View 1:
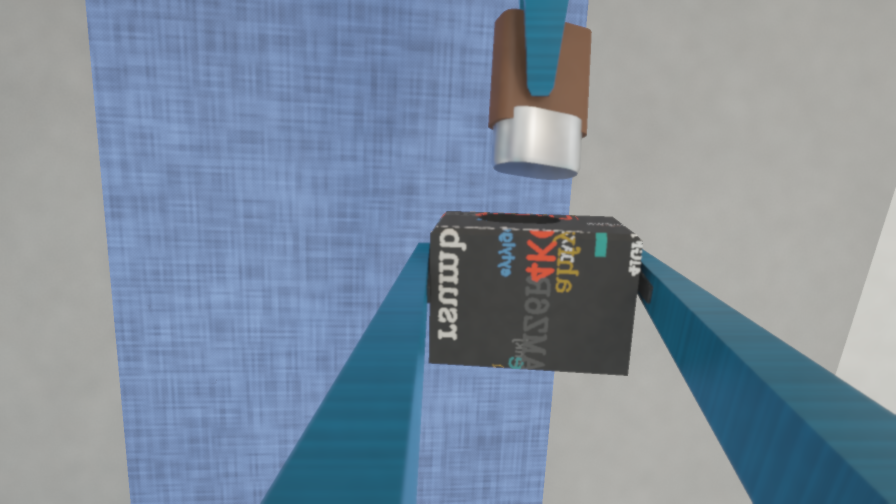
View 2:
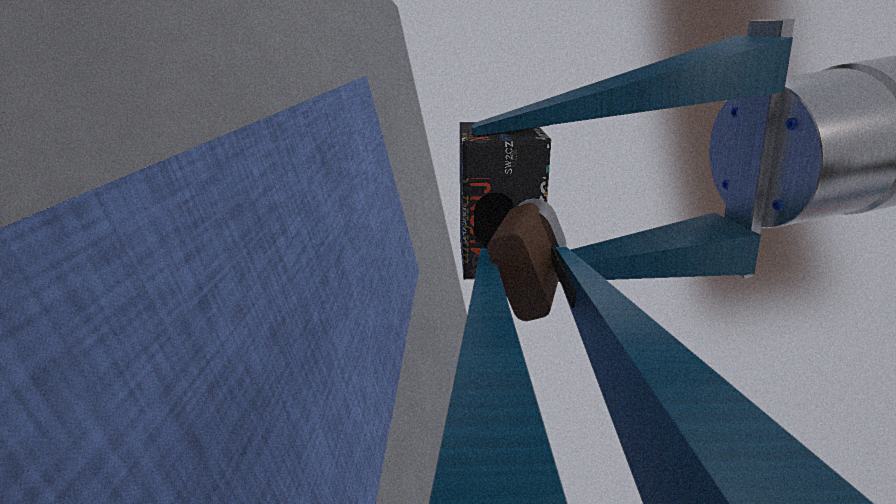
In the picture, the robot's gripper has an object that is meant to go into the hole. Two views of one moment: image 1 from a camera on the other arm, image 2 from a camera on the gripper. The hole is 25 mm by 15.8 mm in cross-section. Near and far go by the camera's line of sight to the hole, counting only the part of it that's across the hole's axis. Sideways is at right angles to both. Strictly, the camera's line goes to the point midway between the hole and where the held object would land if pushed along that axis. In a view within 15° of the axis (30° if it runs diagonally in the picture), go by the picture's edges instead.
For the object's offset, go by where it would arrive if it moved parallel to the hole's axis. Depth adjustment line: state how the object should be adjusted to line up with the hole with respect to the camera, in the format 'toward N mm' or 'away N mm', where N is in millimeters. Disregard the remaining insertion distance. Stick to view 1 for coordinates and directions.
away 14 mm
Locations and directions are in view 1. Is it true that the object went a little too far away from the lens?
No
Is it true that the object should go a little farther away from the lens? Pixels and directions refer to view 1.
Yes
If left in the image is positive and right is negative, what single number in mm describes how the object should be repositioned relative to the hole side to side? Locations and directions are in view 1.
+4 mm
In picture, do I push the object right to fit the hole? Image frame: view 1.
No
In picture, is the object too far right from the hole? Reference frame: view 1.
Yes
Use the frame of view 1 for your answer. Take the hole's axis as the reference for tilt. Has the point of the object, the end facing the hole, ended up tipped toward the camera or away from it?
Toward the camera
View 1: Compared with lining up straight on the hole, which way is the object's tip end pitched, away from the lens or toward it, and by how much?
Toward the lens, 19°
